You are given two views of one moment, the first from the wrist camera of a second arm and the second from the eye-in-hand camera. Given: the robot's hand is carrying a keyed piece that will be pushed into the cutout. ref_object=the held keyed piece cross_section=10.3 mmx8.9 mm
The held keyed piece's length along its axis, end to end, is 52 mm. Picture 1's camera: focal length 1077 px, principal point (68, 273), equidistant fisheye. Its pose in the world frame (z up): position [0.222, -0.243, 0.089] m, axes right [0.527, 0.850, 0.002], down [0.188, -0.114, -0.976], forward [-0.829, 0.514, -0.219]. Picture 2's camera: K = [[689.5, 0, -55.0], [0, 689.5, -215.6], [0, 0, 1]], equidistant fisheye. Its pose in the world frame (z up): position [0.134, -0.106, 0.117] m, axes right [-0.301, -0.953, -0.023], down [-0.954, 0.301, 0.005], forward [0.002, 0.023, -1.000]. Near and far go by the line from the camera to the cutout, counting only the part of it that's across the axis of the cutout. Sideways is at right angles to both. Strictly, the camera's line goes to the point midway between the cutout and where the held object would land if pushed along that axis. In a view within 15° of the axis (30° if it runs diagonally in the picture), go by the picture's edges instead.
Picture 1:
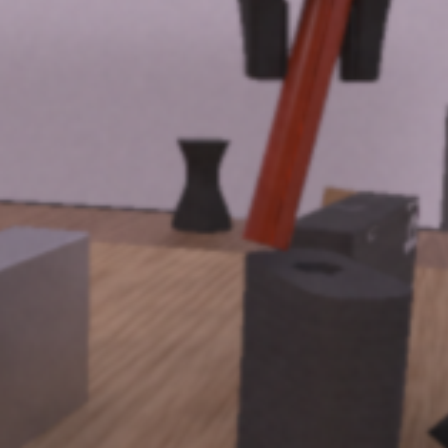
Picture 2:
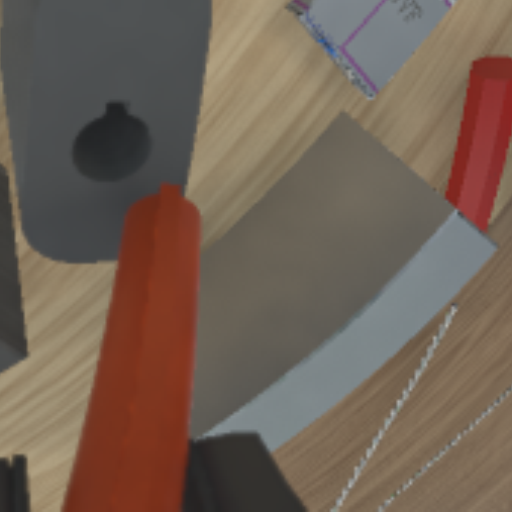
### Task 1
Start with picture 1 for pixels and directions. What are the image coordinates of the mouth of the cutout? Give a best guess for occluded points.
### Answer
(317, 267)

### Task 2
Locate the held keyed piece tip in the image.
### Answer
(264, 245)

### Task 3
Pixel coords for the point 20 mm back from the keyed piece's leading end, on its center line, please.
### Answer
(292, 139)

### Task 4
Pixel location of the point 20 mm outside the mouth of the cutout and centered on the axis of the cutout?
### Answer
(322, 154)

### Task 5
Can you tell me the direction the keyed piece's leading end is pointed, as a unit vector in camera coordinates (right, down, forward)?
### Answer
[-0.26, 0.96, 0.05]

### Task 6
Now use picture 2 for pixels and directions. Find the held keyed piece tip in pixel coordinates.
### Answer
(162, 221)

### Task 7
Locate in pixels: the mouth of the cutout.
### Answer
(112, 148)

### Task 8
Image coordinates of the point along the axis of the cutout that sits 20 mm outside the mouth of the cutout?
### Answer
(156, 257)

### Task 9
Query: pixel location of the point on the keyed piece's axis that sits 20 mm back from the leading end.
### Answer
(147, 352)

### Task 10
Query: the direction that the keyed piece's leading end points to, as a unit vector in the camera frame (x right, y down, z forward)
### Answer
[0.31, -0.10, 0.94]

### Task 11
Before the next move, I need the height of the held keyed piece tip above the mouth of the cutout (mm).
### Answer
2

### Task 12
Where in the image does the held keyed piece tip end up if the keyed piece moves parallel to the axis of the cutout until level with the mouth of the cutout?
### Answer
(157, 210)

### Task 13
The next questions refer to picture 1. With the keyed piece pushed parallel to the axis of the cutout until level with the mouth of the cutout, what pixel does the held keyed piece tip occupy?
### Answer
(263, 258)

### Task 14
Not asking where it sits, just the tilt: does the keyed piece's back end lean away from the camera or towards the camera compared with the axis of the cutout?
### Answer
away

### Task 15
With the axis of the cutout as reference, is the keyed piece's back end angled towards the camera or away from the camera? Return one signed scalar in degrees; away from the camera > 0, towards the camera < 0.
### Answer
12.8

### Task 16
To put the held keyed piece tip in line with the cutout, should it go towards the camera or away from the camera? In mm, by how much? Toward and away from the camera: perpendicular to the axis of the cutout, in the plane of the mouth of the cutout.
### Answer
6 mm towards

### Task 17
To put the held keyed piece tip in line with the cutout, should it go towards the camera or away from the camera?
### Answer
towards

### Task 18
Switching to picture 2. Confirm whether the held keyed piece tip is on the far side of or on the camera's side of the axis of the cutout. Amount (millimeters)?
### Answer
11 mm to the far side

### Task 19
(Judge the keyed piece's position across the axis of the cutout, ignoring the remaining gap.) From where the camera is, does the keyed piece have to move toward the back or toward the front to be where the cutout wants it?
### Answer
front
